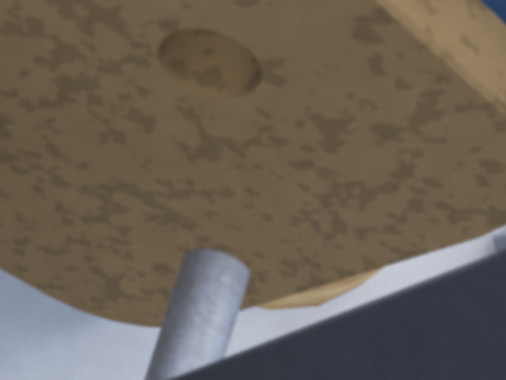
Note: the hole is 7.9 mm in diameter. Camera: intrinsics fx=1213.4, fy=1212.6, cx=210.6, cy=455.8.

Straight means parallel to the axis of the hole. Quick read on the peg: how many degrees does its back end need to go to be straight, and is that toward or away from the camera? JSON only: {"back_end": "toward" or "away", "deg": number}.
{"back_end": "toward", "deg": 4}

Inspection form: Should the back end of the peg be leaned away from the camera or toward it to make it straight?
The back end should be leaned 4° toward the camera.

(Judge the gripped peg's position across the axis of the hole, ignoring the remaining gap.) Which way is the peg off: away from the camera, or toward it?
away

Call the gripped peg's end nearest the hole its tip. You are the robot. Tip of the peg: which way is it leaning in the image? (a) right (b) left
a

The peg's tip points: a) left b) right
b

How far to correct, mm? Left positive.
5 mm
